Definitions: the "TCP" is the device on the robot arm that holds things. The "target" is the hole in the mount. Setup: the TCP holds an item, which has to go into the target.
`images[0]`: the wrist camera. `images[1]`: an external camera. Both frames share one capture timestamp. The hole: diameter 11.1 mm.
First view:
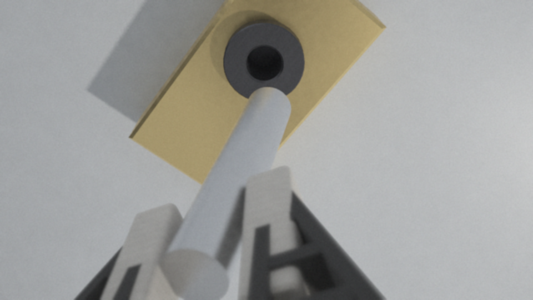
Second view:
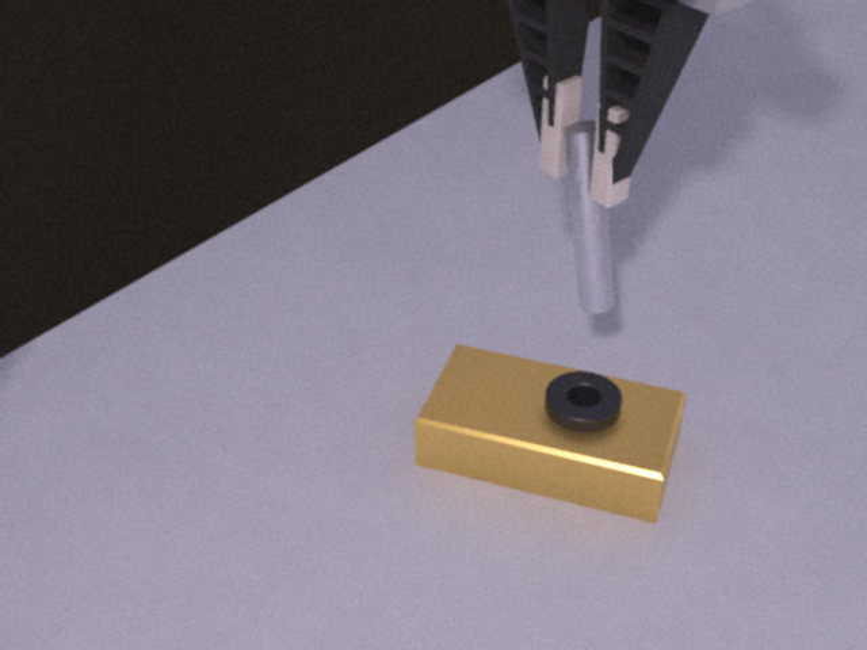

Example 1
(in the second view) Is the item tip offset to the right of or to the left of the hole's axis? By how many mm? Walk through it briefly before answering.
Leading end at (596, 305), hole at (583, 394)
Gap along the axis ≈ 37.7 mm
Pushed straight in, it lands at (587, 397)
Its miss has a component of 3.9 px to the right
Scale that way ≈ 3.07 px/mm
Offset = 3.9 / 3.07 = 1.3 mm
=> 1.3 mm right

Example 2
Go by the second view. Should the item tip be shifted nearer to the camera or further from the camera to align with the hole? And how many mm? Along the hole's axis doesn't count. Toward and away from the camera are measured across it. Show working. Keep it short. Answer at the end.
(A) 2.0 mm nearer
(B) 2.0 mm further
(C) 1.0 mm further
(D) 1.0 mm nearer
The second view: leading end at (596, 305), hole at (583, 394)
The first view: leading end at (269, 107), hole at (263, 64)
Let g be the gap along the axis, d the offset away from the second view's camera, and s the offset to the right in the second view
s ≈ 1.3 mm
In the second view it looks 28.0 mm out along the axis: 0.76 g + 0.65 d = 28.0
In the first view it looks 1.5 mm across the axis (right is positive): -0.89 d + 0.45 s = 1.5
Solving: g = 37.7 mm, d = -1.0 mm
=> C

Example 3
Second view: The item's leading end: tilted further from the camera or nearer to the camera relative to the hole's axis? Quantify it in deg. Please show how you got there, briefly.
If it were straight, the item would be seen about 54° from end-on
It's seen about 62° from end-on
Its rear end leans 62 - 54 = 8° further from the camera, so its leading end points nearer to the camera
=> 8° nearer
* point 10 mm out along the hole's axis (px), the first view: (263, 74)
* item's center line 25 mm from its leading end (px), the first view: (245, 161)
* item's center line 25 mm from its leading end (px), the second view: (590, 231)
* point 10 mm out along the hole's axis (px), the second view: (586, 371)
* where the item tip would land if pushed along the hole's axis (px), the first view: (268, 62)

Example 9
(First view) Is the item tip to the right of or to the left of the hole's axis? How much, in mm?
1.5 mm right

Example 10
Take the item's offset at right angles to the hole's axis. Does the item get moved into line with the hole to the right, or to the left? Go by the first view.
left
